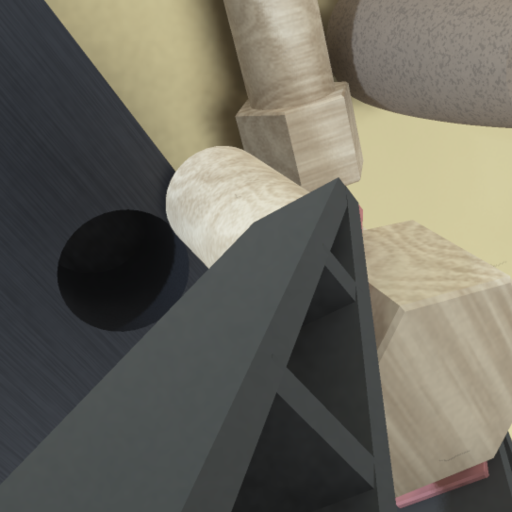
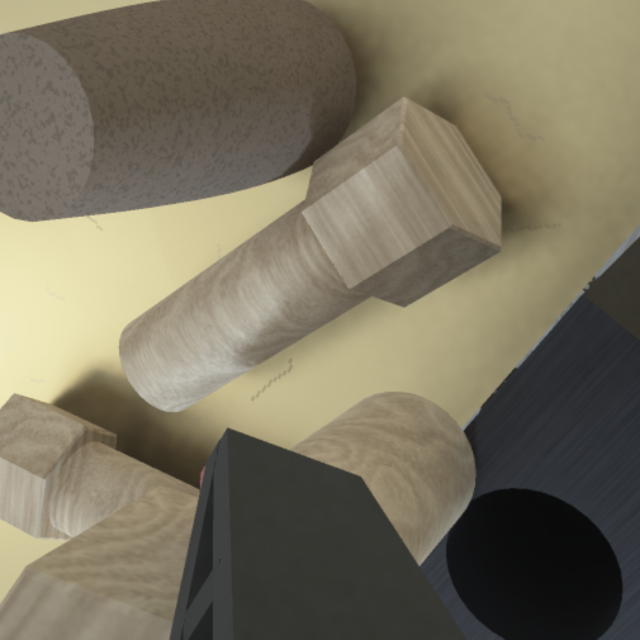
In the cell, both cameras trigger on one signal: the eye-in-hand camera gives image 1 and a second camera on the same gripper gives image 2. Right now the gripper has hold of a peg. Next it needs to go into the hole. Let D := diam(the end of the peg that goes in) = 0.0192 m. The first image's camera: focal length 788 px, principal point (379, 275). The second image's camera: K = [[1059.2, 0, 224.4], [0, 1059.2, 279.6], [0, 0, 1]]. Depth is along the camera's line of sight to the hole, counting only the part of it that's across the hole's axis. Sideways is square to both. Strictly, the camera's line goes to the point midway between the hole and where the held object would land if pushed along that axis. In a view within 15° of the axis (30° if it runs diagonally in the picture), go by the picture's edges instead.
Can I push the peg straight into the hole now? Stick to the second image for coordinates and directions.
Not yet. Swing the peg's back end 6.1° to the far side, pivoting on its leading end. Shift the peg 20.2 mm right. Then slide it straight in.
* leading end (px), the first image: (220, 200)
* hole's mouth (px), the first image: (125, 271)
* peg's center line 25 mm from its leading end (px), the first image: (280, 249)
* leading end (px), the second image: (401, 464)
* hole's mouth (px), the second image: (530, 570)
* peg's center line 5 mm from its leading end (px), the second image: (388, 476)
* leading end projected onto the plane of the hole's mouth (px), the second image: (405, 460)
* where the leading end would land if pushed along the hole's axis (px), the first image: (218, 198)
